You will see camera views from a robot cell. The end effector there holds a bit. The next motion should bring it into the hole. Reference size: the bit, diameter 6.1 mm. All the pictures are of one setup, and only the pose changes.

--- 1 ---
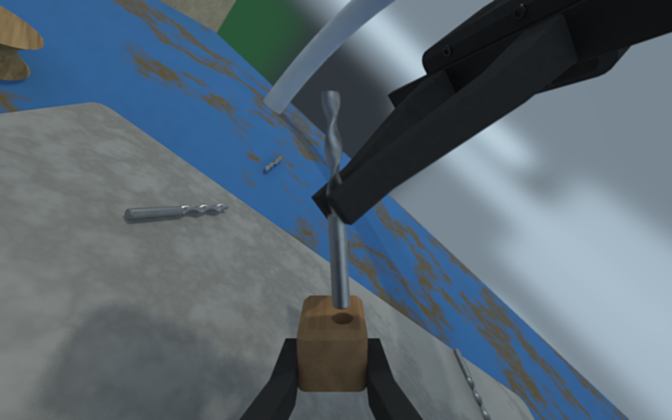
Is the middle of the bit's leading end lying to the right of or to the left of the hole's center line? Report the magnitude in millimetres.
0.4 mm left
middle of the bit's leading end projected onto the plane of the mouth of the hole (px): [341, 317]
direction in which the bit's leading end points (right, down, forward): [0.05, 0.99, 0.10]

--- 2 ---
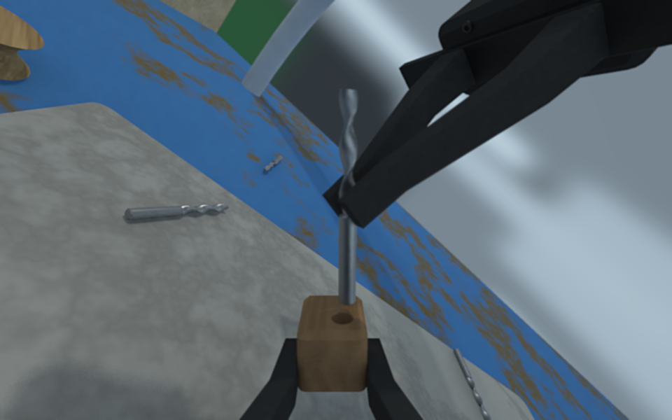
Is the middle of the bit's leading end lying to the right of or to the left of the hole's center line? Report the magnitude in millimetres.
1.6 mm right
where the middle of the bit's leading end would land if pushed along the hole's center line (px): [347, 311]
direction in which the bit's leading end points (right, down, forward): [0.00, 0.98, 0.21]

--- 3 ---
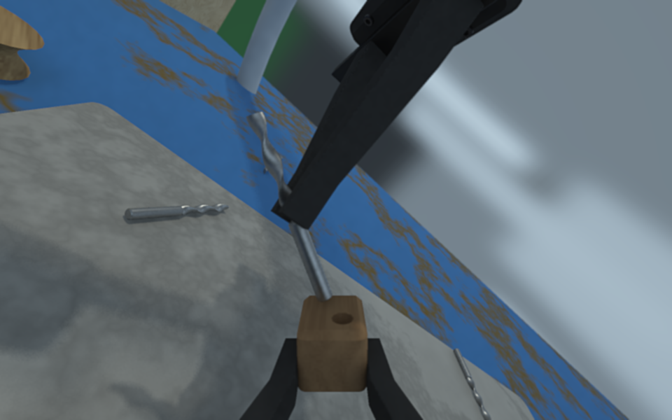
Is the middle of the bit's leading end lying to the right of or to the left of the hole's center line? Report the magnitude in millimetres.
6.1 mm left
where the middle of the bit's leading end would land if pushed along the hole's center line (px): [325, 301]
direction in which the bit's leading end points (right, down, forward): [0.33, 0.93, 0.18]

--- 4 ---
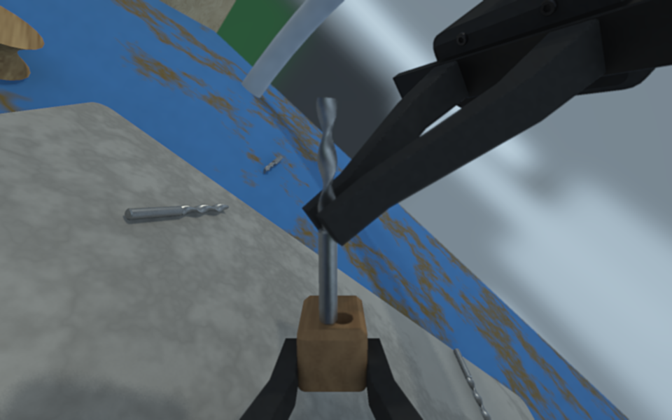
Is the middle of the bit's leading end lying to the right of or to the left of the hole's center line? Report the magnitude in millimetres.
4.8 mm left
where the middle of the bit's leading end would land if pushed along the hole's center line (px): [328, 321]
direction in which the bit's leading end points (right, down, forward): [0.00, 0.98, 0.21]

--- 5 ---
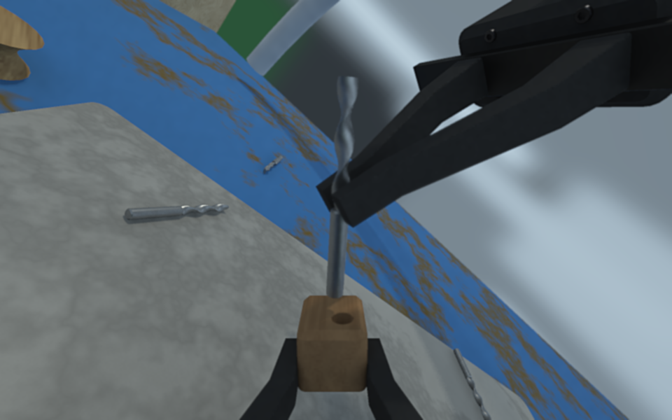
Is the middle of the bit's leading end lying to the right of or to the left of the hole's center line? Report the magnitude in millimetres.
2.8 mm left
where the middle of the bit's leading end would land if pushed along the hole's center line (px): [334, 311]
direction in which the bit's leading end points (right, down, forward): [-0.06, 0.94, 0.33]

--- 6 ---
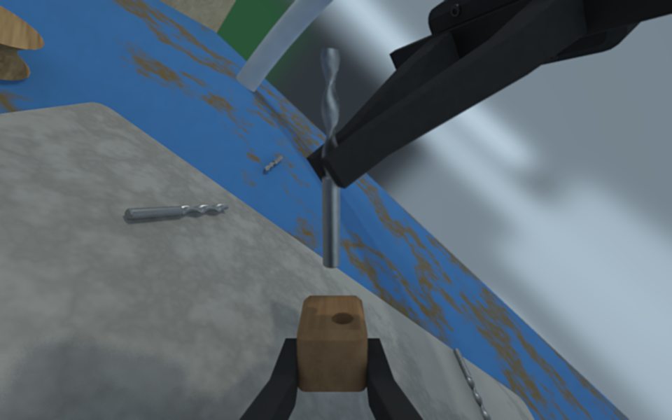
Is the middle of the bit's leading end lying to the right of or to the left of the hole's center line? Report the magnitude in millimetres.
3.9 mm left
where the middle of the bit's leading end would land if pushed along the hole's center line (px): [331, 306]
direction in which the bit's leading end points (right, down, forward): [0.00, 0.98, 0.21]

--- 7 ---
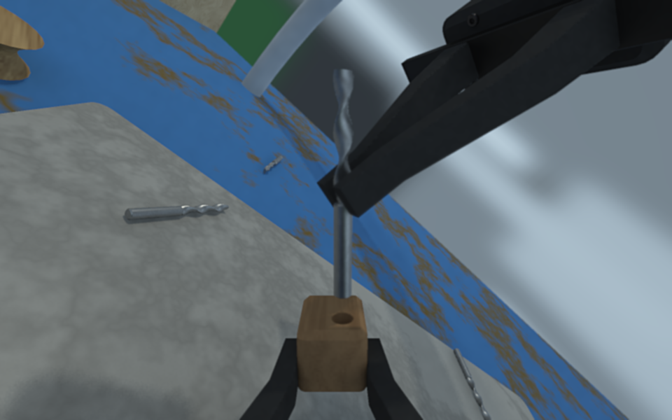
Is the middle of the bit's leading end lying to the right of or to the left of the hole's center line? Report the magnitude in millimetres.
0.0 mm
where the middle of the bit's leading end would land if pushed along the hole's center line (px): [342, 317]
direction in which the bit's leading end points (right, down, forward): [0.00, 0.98, 0.21]
